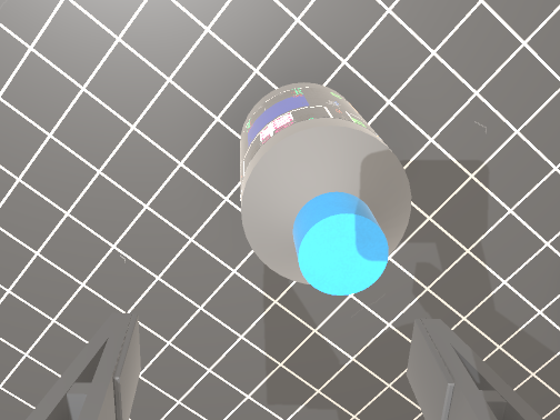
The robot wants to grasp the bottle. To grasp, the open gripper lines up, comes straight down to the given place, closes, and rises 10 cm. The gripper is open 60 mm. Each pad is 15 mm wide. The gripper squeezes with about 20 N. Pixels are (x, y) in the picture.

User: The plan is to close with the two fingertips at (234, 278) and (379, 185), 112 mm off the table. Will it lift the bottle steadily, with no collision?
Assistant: Yes
